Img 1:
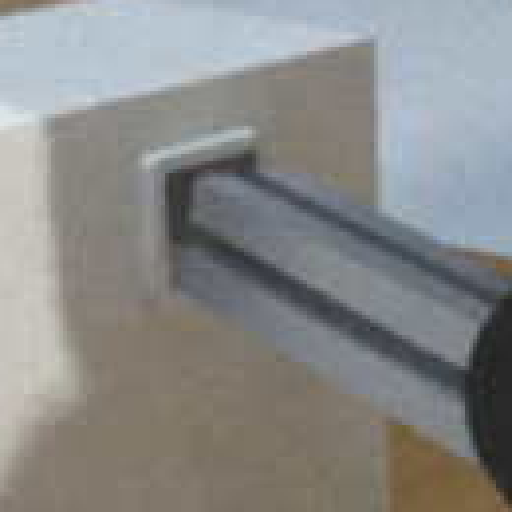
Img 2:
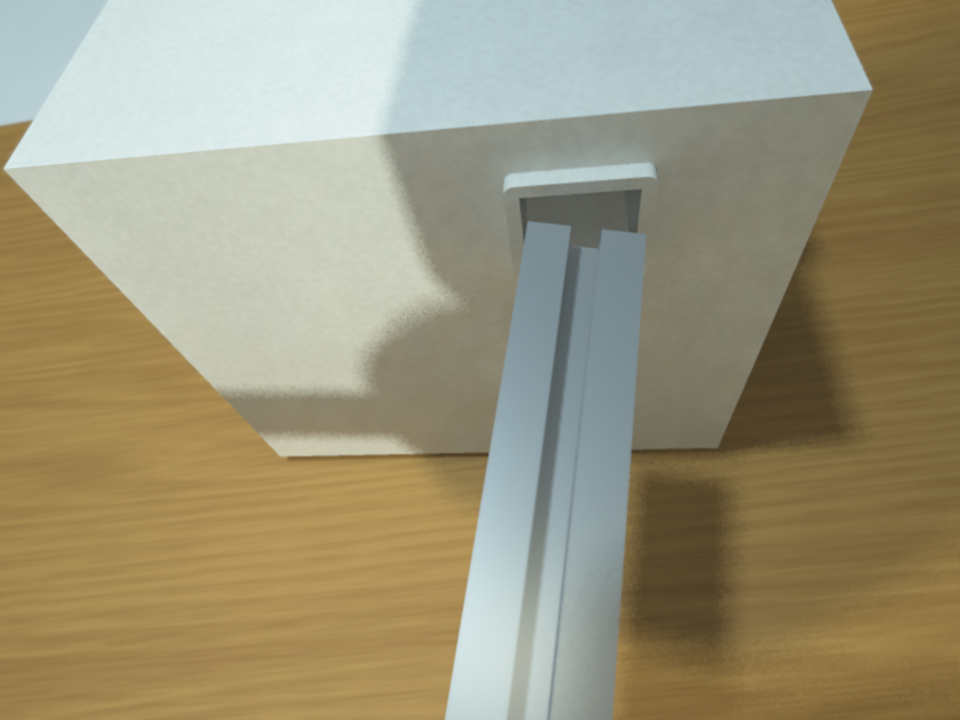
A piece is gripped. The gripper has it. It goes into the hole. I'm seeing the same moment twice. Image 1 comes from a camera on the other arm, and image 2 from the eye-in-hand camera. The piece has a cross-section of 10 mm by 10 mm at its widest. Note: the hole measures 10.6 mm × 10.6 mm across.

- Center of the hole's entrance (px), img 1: (213, 221)
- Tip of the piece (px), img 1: (236, 230)
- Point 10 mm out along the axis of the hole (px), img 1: (296, 243)
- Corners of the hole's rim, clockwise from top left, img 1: (164, 173), (256, 148), (261, 267), (169, 296)
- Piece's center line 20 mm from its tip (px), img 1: (383, 309)
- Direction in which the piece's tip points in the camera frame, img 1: [-0.53, -0.20, 0.82]
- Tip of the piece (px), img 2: (580, 261)
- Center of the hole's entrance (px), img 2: (579, 235)
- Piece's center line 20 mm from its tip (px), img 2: (555, 471)
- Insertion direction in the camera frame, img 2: [0.04, -0.85, 0.53]
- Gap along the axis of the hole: 0.0029 m
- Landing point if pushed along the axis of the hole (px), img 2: (578, 237)
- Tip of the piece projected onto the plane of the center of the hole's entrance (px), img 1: (213, 224)
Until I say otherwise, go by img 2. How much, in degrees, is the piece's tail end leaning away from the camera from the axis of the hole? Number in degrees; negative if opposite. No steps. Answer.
5
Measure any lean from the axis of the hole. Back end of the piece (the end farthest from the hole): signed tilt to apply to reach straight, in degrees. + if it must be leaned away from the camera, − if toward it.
-5°
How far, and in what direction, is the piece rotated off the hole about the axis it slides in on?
6 degrees clockwise
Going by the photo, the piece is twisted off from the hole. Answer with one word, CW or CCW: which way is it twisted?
CW
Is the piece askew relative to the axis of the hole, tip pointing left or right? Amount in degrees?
9 degrees right
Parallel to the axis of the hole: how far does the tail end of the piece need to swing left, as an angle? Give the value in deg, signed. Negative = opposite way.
-9
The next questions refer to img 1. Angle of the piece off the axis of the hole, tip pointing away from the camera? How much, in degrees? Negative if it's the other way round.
5
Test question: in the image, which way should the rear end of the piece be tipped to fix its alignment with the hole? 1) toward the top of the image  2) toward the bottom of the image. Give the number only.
1
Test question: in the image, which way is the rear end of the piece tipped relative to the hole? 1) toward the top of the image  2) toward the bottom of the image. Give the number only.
2
